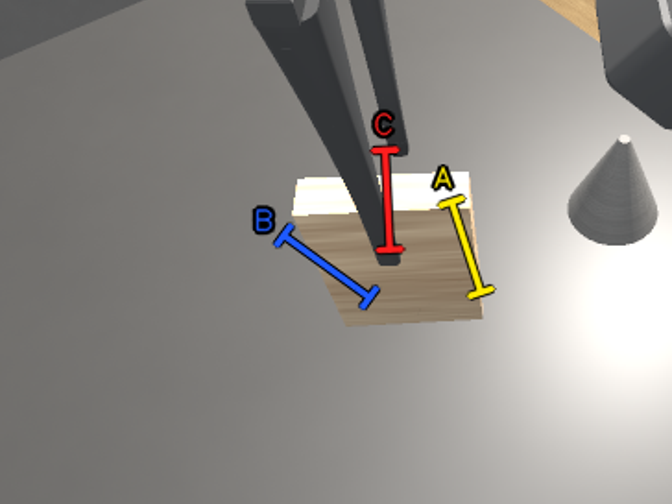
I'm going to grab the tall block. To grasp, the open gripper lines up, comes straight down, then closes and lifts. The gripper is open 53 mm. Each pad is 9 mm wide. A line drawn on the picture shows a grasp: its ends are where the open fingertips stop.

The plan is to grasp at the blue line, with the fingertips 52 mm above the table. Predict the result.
It slips out as the fingers close.
